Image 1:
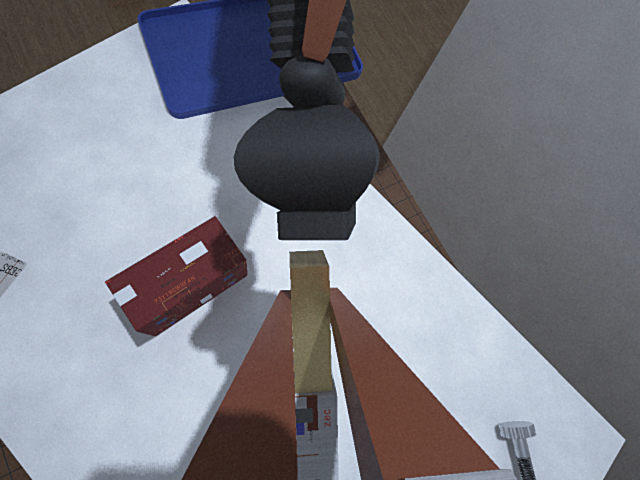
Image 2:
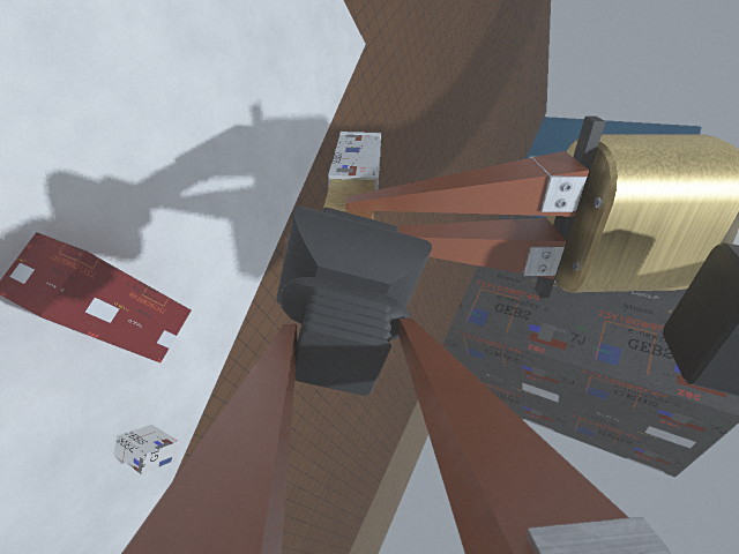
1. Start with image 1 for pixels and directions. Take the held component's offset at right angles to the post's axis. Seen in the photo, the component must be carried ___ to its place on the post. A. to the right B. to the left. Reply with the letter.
B

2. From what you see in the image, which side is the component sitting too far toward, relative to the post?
The right

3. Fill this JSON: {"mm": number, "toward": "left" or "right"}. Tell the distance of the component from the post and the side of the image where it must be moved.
{"mm": 5.0, "toward": "left"}

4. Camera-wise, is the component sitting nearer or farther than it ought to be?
nearer

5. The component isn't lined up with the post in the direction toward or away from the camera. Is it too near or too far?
Too near

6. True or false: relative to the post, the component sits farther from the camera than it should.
False
